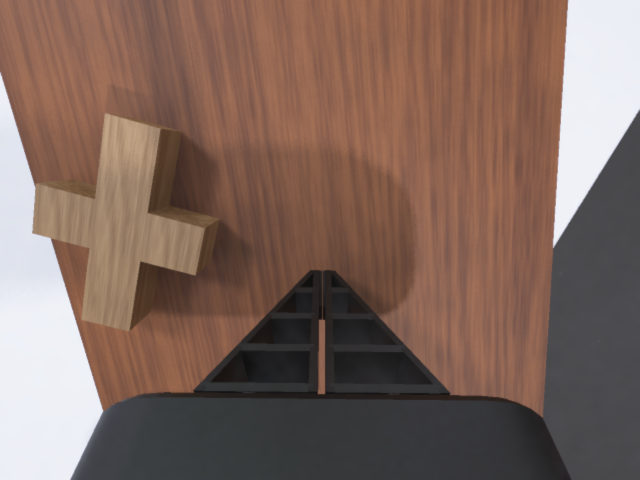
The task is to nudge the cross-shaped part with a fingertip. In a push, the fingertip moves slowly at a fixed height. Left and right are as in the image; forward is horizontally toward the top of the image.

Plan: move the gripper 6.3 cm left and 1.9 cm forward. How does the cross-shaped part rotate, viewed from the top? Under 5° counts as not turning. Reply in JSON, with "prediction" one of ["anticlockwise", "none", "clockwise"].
{"prediction": "none"}

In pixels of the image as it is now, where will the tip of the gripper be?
[160, 231]

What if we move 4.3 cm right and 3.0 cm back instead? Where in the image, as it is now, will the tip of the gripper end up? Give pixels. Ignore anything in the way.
[423, 345]
